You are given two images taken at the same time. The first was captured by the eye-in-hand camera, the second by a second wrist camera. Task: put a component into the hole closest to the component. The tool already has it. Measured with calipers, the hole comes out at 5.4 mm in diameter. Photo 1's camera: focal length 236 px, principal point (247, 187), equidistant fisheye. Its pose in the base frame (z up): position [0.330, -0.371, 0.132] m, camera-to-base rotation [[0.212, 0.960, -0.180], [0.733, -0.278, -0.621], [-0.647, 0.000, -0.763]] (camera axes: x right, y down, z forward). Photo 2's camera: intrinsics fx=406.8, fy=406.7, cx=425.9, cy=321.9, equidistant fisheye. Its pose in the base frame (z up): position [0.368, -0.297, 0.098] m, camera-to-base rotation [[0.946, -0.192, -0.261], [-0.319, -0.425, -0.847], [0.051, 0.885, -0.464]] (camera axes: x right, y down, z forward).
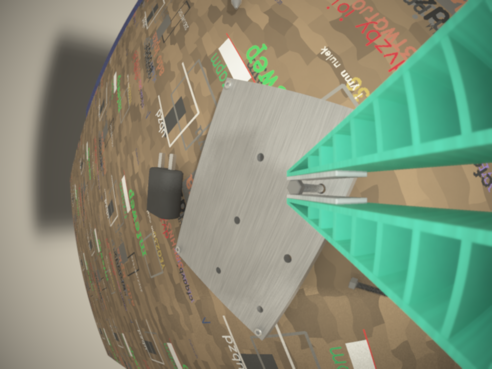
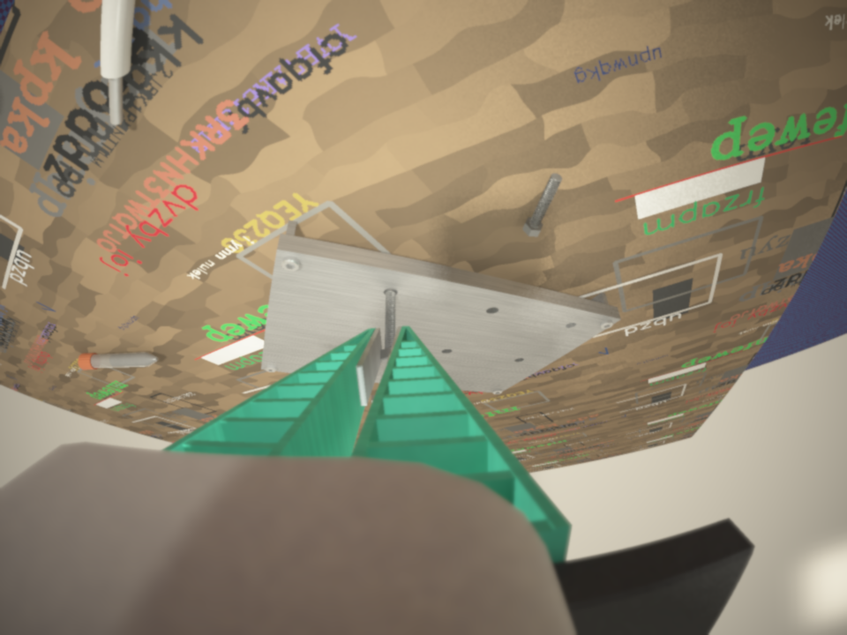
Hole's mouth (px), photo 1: (321, 188)
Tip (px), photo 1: (320, 188)
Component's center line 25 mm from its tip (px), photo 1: (296, 187)
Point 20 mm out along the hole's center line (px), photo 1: (303, 188)
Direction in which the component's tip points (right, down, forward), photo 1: [0.67, 0.03, 0.74]
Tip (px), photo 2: (390, 293)
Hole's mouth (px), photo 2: (390, 292)
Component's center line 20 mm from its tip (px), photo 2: (390, 342)
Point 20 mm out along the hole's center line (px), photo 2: (391, 340)
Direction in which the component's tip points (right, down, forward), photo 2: [-0.03, -0.90, 0.44]
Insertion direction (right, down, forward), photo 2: [-0.05, -0.88, 0.46]
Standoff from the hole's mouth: 0.2 mm
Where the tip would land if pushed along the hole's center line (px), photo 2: (390, 292)
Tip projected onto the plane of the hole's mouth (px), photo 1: (320, 188)
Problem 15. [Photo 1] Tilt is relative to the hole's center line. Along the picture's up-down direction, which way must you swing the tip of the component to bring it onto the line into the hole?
Upward
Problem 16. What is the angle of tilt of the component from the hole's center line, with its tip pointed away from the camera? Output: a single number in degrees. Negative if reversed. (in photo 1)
-2
